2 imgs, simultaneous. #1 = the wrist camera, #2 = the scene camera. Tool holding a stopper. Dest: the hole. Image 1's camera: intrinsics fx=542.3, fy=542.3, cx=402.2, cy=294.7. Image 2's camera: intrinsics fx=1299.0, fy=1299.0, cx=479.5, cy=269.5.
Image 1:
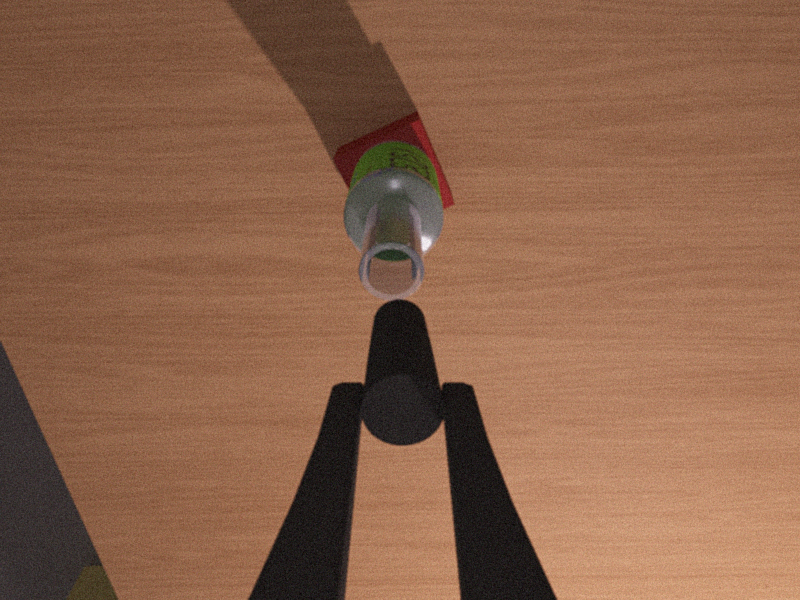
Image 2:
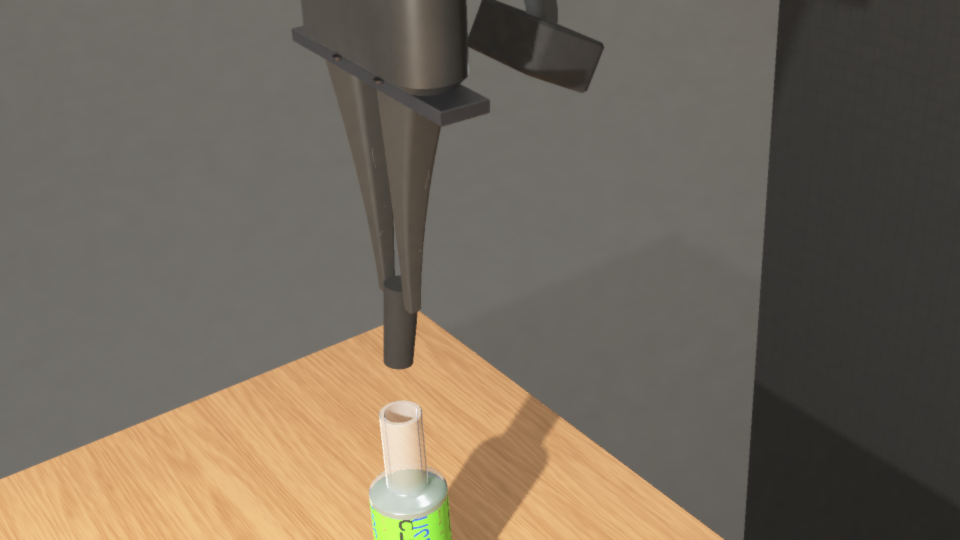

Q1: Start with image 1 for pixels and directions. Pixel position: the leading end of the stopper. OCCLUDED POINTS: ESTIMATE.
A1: [399, 323]

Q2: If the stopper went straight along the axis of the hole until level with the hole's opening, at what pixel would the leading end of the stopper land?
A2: [399, 271]

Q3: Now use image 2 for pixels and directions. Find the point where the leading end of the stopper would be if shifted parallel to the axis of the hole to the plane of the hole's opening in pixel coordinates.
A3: [403, 415]

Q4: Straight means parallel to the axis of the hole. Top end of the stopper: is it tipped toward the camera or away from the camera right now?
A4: away

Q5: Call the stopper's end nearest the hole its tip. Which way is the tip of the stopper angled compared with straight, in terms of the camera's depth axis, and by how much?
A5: Toward the camera, 2°

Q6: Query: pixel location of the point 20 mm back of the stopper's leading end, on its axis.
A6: [400, 323]

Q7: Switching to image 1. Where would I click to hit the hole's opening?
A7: [391, 272]

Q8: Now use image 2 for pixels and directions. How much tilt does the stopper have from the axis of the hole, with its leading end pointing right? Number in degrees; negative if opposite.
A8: -7

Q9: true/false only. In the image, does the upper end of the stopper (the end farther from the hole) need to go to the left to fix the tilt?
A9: true

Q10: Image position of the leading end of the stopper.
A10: [398, 361]

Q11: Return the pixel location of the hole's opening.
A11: [400, 412]

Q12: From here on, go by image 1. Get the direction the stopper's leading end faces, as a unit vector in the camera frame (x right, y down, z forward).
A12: [-0.02, -0.37, 0.93]

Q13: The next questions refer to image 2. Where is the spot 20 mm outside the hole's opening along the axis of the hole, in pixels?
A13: [397, 377]

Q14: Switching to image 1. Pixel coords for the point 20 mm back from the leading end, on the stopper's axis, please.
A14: [400, 360]

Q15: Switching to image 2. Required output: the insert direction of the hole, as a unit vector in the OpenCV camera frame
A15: [0.05, 0.87, 0.50]

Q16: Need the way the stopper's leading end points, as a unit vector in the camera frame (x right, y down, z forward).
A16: [-0.06, 0.89, 0.45]

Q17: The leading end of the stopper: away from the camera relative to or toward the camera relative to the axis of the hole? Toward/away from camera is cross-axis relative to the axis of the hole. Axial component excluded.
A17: Toward

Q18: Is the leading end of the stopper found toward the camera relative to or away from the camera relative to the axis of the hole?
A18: Toward
